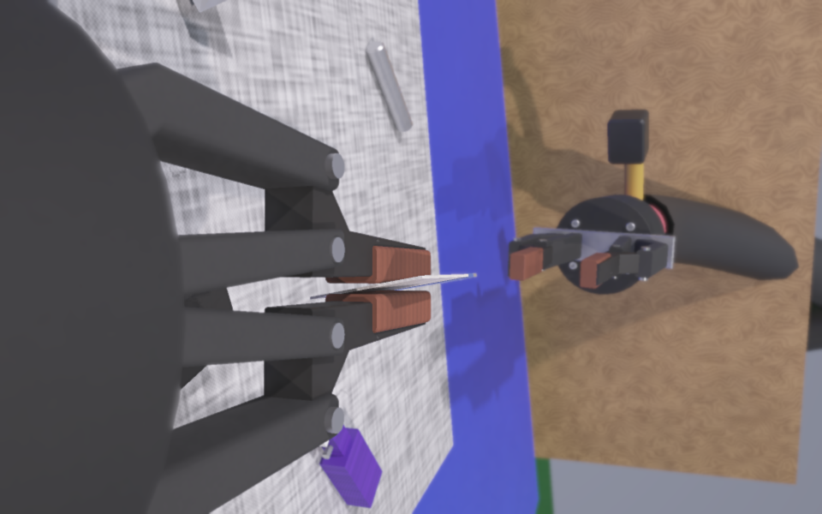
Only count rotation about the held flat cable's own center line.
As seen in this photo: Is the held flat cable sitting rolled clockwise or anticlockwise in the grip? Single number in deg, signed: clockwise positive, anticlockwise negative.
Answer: -10
